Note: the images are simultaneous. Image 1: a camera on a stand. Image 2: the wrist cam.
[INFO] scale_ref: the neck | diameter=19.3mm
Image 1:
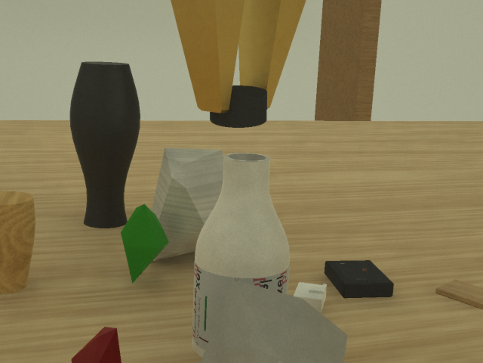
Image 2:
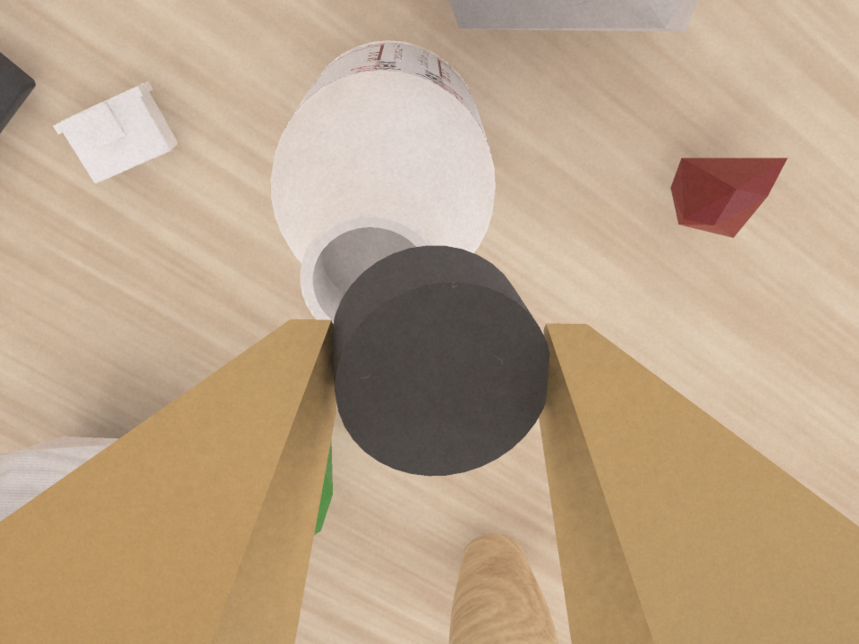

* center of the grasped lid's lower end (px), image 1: (238, 120)
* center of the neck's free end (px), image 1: (247, 156)
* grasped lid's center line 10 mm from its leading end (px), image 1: (238, 95)
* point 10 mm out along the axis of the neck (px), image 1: (248, 132)
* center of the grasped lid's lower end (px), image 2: (429, 336)
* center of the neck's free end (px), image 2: (372, 283)
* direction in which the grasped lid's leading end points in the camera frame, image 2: [-0.15, -0.41, 0.90]
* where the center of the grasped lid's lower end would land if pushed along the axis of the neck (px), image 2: (427, 281)
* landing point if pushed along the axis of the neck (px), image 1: (236, 159)
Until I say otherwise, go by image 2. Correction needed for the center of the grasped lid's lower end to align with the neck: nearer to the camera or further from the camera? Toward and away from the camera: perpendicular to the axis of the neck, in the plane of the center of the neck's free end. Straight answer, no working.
further
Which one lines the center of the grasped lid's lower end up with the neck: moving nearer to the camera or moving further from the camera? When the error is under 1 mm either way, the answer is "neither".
neither
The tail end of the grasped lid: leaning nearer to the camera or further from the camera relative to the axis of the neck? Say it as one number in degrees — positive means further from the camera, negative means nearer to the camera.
-3
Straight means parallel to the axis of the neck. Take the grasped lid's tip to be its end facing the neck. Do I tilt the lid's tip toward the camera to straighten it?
Yes.
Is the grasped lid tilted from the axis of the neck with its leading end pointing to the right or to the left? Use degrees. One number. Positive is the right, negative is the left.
-7
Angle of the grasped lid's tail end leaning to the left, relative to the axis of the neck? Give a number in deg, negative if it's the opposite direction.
-7
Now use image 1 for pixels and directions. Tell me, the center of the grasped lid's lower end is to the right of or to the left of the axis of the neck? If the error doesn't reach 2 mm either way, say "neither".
left
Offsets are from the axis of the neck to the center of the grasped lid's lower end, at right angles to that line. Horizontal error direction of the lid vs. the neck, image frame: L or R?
L
